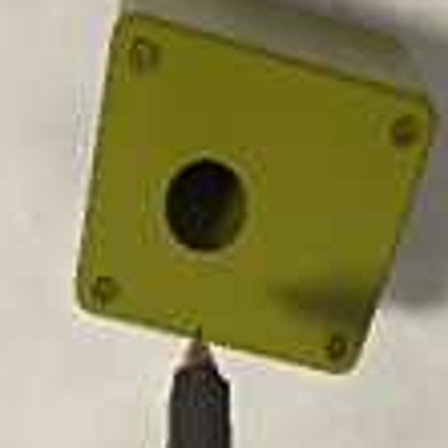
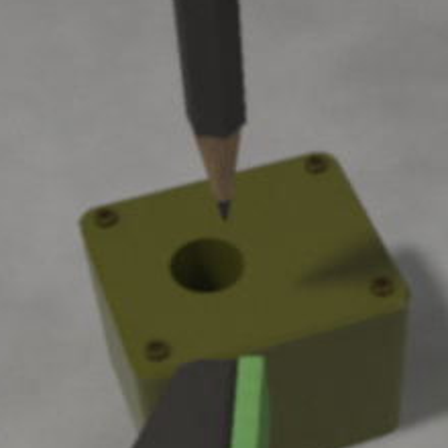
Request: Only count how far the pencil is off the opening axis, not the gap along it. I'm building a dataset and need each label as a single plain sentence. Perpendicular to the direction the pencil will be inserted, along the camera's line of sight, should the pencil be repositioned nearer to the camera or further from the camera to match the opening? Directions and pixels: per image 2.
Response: It should be repositioned further from the camera.

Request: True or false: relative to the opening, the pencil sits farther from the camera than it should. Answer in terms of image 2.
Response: False

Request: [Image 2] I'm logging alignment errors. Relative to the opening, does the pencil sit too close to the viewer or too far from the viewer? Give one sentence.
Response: It sits too close to the viewer.

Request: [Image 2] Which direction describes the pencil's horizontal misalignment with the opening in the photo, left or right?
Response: Right

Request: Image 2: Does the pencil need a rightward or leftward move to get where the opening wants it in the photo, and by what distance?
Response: Leftward, 4 mm
